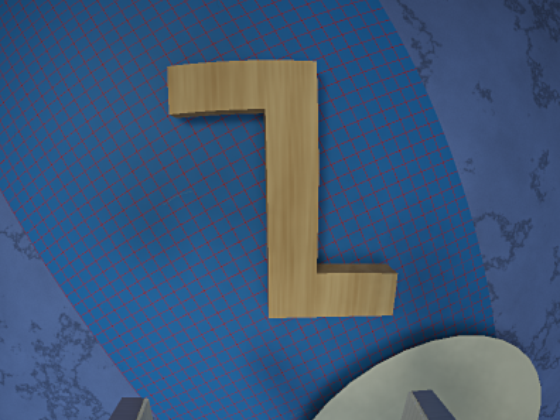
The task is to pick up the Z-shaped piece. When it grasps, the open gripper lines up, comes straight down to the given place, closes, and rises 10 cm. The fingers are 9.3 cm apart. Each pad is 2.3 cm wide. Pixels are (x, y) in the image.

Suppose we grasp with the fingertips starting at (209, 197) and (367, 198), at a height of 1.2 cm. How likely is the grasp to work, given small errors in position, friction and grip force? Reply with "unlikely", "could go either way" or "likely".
likely
